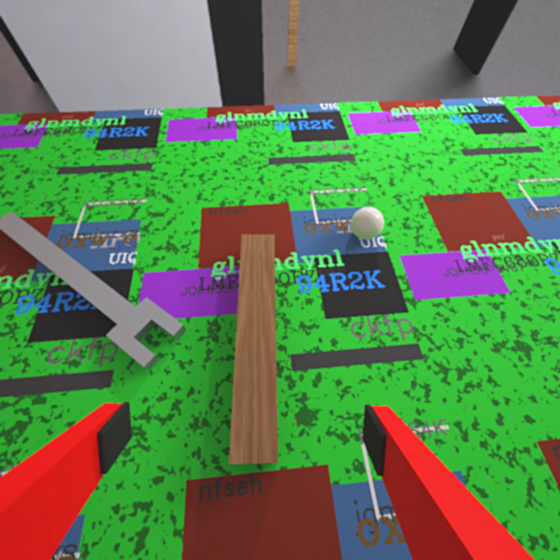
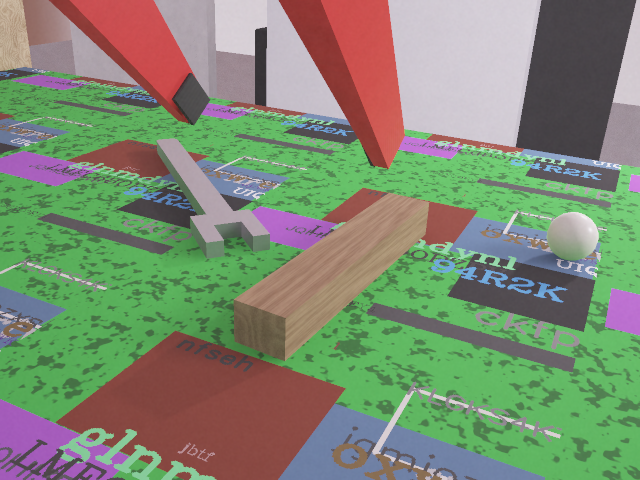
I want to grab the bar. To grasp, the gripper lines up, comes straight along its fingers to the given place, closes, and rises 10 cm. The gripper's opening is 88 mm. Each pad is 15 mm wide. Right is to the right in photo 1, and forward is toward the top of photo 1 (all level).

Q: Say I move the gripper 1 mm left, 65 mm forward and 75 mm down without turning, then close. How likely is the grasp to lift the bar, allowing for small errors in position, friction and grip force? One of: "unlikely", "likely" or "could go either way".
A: could go either way

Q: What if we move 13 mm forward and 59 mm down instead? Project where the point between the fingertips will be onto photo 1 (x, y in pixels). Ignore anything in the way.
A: [257, 406]

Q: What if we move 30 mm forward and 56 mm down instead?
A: [257, 374]

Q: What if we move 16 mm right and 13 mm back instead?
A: [291, 459]

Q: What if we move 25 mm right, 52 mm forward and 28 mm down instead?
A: [301, 322]

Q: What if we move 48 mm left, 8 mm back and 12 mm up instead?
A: [97, 442]

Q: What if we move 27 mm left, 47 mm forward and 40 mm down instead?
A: [210, 337]

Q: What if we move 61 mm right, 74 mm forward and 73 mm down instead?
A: [345, 319]
